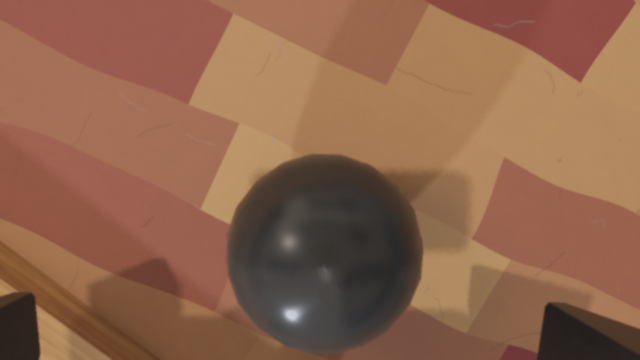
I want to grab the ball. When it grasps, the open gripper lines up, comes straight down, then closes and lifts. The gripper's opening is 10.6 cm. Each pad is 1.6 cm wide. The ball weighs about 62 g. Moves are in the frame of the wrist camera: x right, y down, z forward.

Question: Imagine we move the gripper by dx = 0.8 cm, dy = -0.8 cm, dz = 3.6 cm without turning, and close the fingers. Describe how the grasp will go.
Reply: It's held firmly, and lifts cleanly.
